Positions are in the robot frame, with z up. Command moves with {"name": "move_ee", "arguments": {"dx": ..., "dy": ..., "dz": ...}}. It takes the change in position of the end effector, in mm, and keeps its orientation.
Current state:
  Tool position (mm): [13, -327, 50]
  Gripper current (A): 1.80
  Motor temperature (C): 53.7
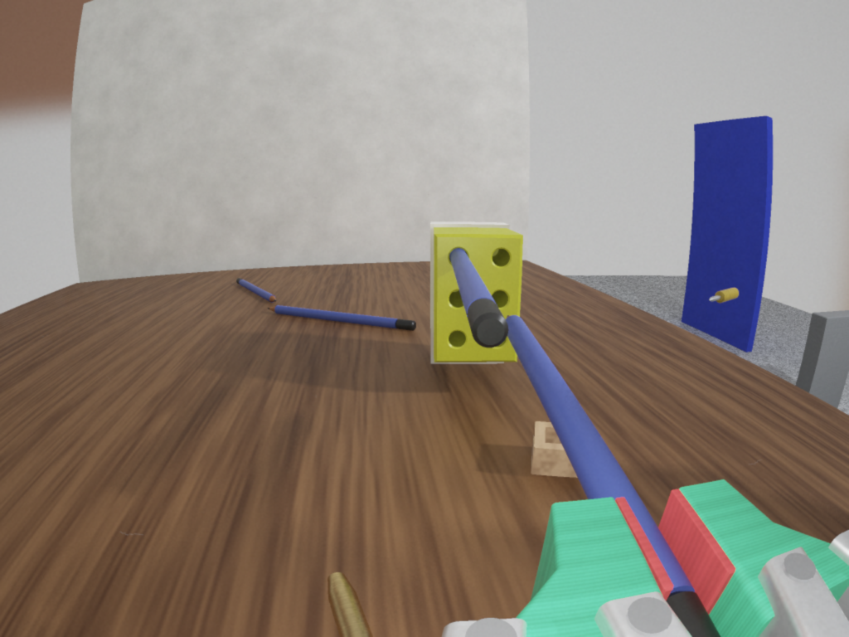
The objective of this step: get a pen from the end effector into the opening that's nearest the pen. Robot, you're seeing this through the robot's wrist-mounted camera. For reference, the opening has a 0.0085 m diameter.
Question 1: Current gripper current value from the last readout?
1.80 A

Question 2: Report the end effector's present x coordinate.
13
